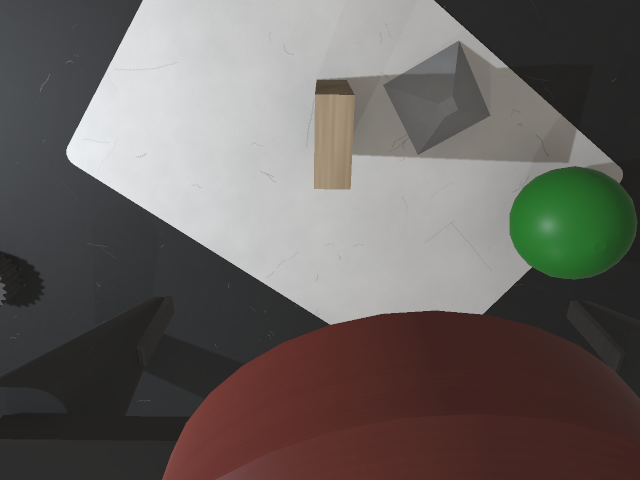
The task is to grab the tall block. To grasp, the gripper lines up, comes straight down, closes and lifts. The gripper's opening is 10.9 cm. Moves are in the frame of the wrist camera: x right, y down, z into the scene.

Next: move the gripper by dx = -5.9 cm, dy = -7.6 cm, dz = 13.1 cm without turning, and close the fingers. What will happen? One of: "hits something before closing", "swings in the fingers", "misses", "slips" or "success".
hits something before closing

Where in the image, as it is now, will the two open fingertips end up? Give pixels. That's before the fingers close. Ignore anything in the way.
(143, 135) and (337, 137)
